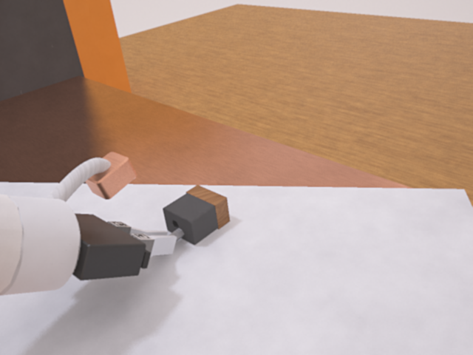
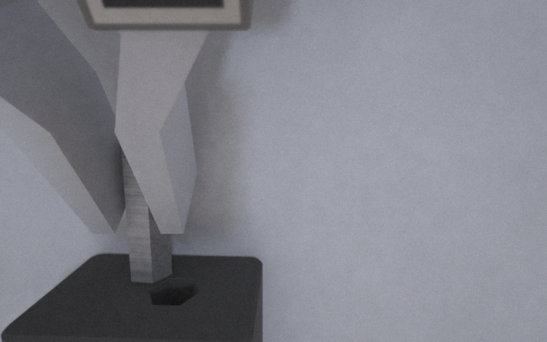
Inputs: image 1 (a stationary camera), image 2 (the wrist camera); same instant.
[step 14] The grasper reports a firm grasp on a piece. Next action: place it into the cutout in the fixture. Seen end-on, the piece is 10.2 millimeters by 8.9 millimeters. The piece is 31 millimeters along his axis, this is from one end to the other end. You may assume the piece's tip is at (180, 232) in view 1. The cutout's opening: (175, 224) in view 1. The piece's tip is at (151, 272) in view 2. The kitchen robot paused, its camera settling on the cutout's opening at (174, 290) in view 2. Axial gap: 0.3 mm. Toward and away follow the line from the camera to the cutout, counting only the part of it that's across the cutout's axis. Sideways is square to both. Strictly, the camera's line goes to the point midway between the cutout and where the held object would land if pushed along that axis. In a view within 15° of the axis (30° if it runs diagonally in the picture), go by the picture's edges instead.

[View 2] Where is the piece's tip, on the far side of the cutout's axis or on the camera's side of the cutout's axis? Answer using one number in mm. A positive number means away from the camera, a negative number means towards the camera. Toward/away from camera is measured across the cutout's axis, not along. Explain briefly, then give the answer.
View 2: tip at (151, 272), cutout at (174, 290)
View 1: tip at (180, 232), cutout at (175, 224)
Let g be the gap along the axis, d the offset away from view 2's camera, and s the offset to the right in view 2
s ≈ -4.5 mm
In view 2 it looks 5.0 mm out along the axis: 0.85 g + 0.53 d + 0.02 s = 5.0
In view 1 it looks 9.9 mm across the axis (down is positive): 0.95 d - 0.31 s = 9.9
Solving: g = 0.4 mm, d = 9.0 mm
So: 9.0
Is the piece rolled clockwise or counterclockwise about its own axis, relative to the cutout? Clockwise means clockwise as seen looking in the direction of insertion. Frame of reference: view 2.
Clockwise
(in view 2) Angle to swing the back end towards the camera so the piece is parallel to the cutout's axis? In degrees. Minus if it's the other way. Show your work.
If it were straight, the piece would be seen about 61° from end-on
It's seen about 63° from end-on
Its back end leans 63 - 61 = 2° away from the camera, so its tip points towards the camera
So: 2
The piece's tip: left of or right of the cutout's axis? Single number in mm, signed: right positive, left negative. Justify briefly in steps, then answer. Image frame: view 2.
Tip at (151, 272), cutout at (174, 290)
Gap along the axis ≈ 0.3 mm
Pushed straight in, it lands at (151, 273)
Its miss has a component of 21.0 px left
Scale that way ≈ 4.7 px/mm
Offset = 21.0 / 4.7 = 4.5 mm
So: -4.5
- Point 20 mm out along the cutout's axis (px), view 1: (160, 234)
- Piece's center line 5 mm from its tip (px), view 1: (177, 234)
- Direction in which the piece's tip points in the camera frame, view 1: [0.67, -0.47, 0.58]
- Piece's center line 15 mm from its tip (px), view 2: (147, 212)
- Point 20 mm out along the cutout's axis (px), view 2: (168, 203)
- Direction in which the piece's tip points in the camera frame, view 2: [-0.01, 0.98, 0.19]
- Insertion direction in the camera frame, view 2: [-0.01, 0.97, 0.22]
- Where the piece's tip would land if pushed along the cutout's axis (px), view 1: (181, 232)
